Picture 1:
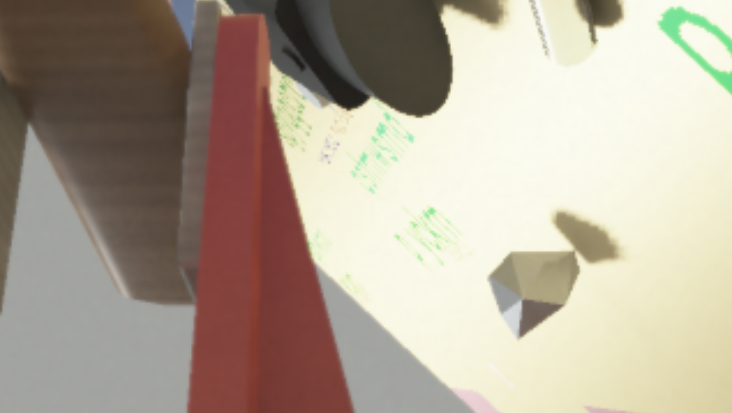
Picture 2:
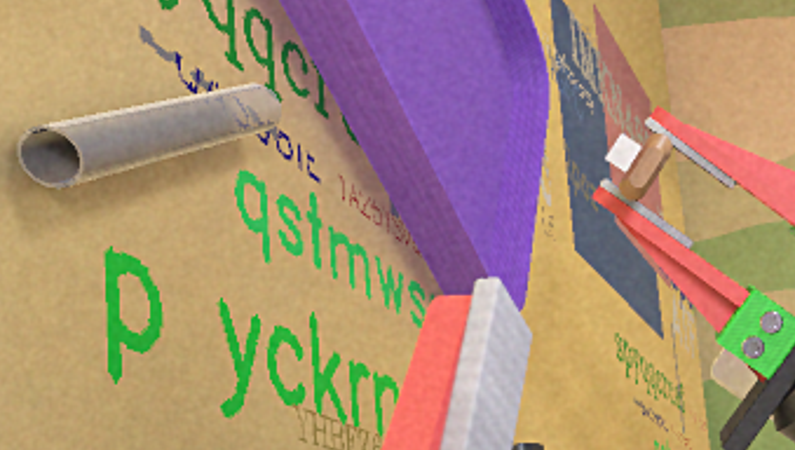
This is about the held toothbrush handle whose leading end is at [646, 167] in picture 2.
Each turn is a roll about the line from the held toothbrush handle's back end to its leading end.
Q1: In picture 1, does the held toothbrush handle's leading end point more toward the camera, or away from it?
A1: Away
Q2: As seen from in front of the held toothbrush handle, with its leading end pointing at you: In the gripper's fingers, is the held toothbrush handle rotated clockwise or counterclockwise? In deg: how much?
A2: Counterclockwise, 3°
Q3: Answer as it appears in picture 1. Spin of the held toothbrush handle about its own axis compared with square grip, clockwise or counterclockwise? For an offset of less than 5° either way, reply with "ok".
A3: ok
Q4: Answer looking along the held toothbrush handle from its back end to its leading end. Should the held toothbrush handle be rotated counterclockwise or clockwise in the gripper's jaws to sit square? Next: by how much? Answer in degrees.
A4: Counterclockwise, 3°
